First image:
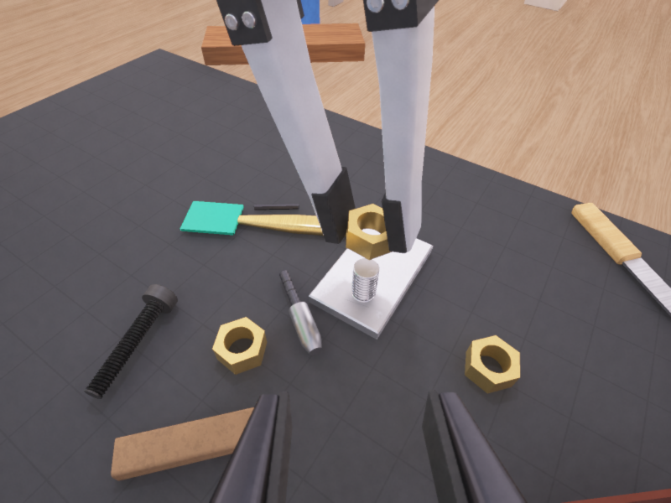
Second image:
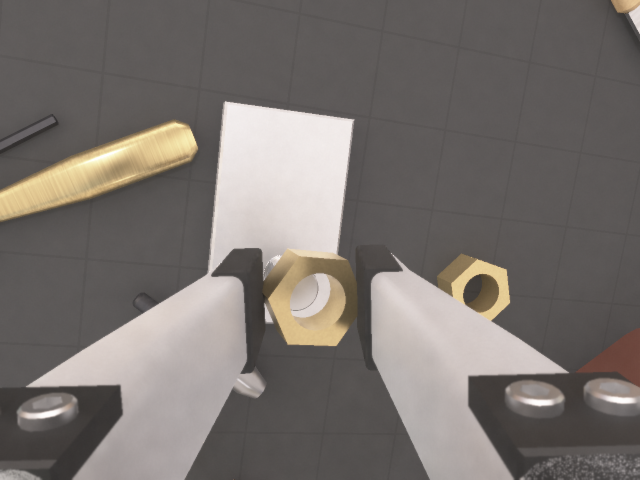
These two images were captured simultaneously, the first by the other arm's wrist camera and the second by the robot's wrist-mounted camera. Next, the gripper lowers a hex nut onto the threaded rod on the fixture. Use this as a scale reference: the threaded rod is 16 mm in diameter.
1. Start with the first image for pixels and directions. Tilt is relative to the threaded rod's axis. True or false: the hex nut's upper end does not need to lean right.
true
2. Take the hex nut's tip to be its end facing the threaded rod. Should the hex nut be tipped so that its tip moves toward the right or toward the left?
Its tip should move toward the right.
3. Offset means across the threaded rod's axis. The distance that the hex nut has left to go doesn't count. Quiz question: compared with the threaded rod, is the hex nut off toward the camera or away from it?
Away from it
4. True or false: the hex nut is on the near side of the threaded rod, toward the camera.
False
